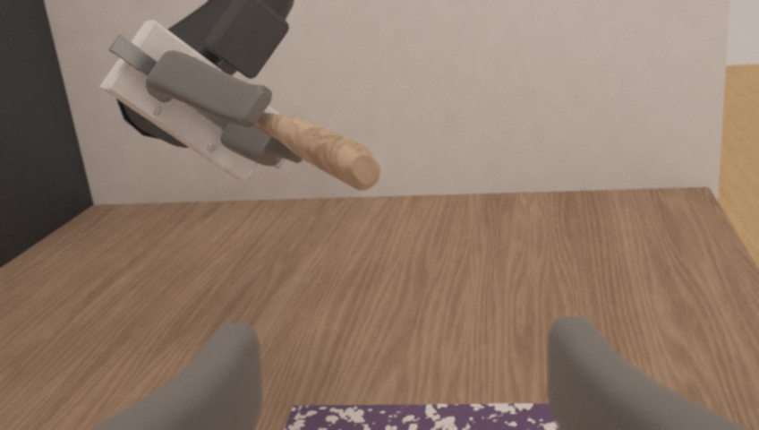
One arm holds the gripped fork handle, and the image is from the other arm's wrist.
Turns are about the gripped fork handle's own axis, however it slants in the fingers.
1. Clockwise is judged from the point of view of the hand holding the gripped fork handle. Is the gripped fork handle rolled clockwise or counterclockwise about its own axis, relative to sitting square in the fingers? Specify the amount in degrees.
15° counterclockwise
